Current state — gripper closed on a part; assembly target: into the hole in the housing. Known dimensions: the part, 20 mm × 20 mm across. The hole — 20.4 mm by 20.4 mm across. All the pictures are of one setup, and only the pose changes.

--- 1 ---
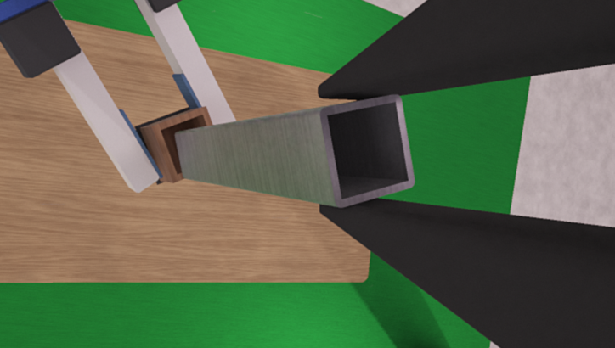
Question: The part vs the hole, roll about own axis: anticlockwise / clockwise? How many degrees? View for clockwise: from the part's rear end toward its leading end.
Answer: 10° clockwise
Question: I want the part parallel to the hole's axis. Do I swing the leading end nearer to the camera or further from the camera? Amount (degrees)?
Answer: 4° nearer
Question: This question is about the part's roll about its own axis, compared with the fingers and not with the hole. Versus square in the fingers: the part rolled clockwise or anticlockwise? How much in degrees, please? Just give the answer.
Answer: 11° anticlockwise
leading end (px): (201, 151)
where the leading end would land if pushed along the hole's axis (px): (193, 151)

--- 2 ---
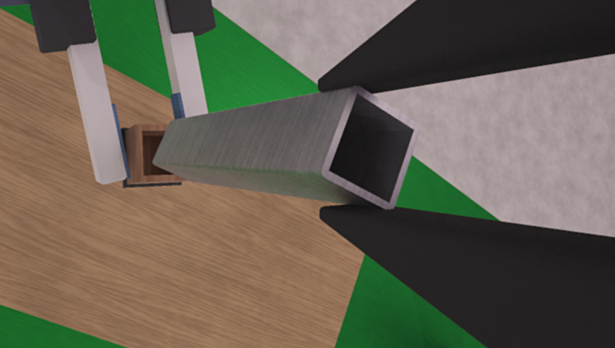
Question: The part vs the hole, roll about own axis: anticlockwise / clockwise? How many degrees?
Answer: 25° clockwise
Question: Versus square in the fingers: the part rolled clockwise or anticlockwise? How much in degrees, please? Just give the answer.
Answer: 25° clockwise
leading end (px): (183, 151)
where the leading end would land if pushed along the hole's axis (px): (164, 157)

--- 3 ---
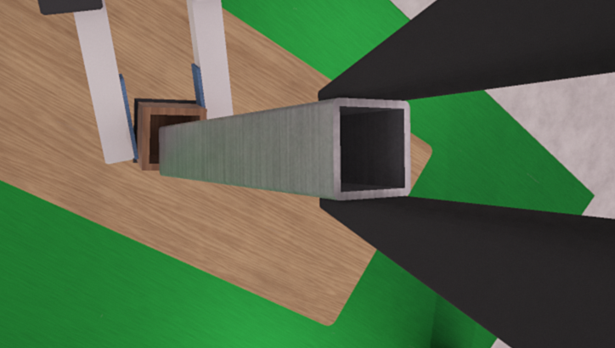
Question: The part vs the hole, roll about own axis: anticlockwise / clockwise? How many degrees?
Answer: 0°
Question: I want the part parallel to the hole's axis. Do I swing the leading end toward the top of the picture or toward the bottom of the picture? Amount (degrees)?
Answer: 10° up
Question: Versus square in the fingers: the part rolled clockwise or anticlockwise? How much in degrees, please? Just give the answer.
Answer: 0°
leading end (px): (183, 151)
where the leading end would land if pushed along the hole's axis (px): (181, 149)

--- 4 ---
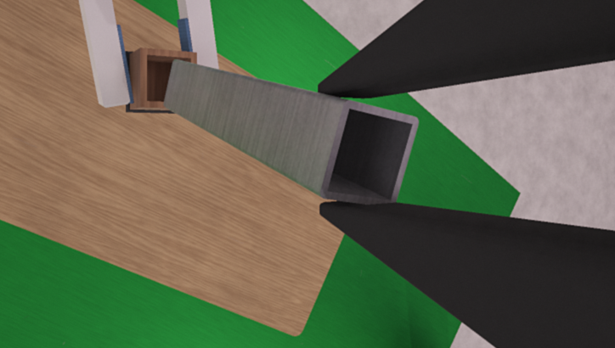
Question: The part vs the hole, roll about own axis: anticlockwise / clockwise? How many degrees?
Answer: 10° clockwise
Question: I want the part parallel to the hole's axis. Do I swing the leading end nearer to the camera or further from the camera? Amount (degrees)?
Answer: 5° nearer
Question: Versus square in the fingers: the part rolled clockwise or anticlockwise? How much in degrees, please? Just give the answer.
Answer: 10° clockwise
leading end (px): (191, 88)
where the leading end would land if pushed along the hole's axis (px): (173, 92)

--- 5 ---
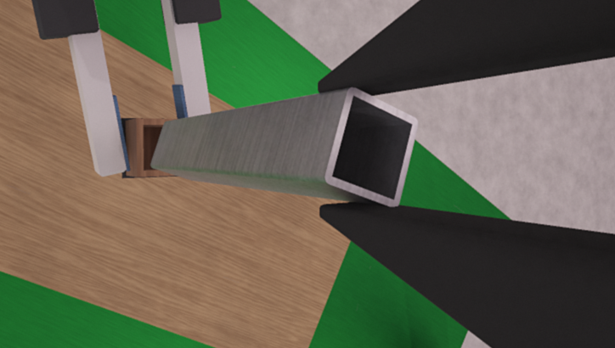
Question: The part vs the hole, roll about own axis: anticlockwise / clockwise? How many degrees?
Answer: 19° clockwise
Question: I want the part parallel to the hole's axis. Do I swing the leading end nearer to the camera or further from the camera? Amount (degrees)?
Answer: 0°
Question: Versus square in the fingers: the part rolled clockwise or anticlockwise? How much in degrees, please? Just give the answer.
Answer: 19° clockwise
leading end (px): (180, 151)
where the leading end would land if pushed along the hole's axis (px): (161, 151)

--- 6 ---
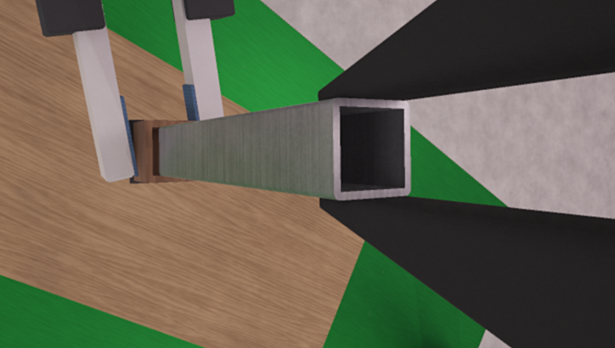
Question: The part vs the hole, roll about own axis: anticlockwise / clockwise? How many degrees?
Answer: 0°
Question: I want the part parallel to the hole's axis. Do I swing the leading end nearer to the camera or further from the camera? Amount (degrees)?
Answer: 0°
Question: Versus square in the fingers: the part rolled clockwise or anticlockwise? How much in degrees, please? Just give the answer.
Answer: 0°
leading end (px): (183, 151)
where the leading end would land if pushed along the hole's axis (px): (176, 151)

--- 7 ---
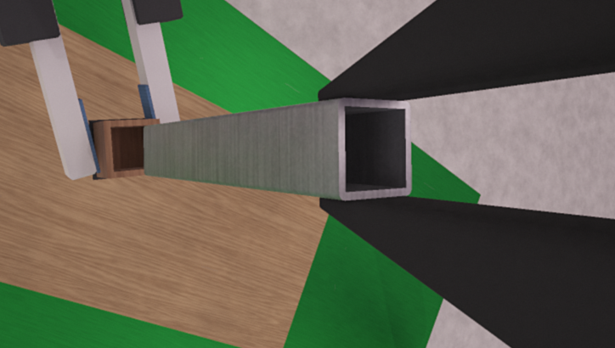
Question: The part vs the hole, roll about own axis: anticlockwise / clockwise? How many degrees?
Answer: 3° clockwise
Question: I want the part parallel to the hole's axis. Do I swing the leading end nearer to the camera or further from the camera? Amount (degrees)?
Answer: 0°
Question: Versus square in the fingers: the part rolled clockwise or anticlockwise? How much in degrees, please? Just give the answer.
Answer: 0°
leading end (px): (168, 150)
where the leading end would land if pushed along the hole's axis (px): (140, 150)

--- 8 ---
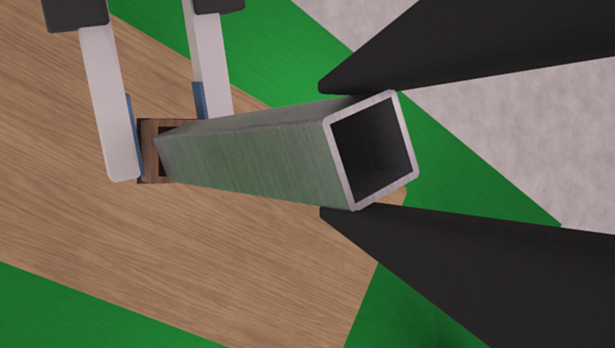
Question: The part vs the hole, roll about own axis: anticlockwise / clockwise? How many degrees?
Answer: 21° anticlockwise
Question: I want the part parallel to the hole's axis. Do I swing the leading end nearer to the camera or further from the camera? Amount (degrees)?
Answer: 3° further
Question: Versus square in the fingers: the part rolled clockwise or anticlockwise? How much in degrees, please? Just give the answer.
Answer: 21° anticlockwise
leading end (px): (183, 151)
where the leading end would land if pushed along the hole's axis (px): (182, 151)
